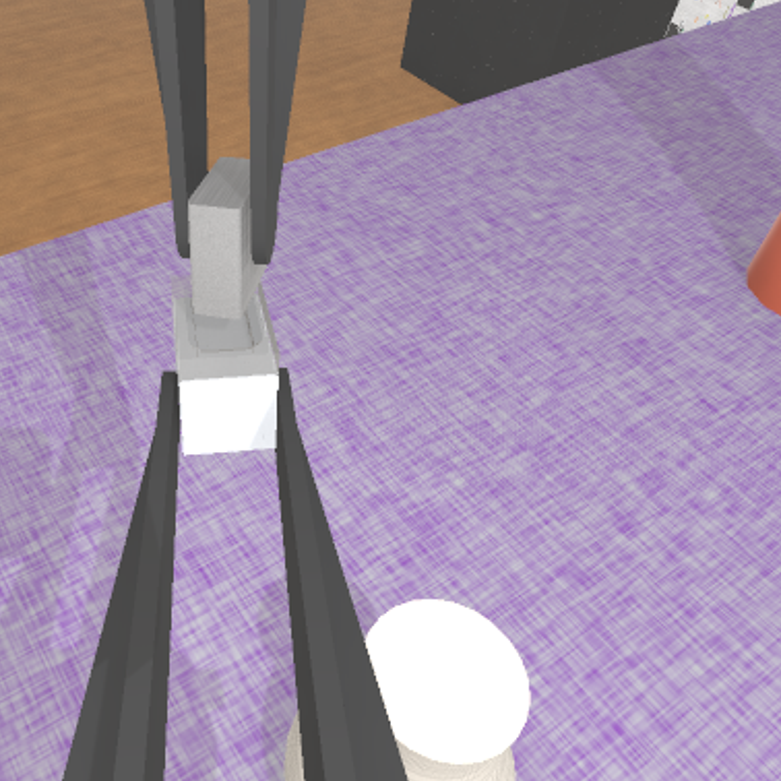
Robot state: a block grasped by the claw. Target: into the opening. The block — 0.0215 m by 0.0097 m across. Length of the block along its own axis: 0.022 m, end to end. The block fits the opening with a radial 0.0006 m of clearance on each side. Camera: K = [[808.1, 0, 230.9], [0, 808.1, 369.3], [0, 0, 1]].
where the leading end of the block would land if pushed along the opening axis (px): (231,305)
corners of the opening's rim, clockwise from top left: (190,284), (241,281), (255,342), (197,346)

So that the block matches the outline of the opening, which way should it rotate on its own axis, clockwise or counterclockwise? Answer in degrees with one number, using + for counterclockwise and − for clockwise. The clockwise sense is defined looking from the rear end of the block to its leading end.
22

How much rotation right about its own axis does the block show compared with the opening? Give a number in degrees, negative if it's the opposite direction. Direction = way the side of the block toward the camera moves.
-22
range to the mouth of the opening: 16.0 cm

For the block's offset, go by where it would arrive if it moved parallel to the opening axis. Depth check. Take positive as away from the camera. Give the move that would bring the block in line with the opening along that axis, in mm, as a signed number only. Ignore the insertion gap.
-2

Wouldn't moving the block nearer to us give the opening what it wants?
Yes
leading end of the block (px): (231,288)
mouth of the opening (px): (221,311)

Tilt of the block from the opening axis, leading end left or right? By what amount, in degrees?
0 degrees
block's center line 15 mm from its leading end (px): (230,218)
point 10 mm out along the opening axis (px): (220,267)
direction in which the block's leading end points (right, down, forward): [0.01, 0.80, 0.60]
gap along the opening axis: 4 mm
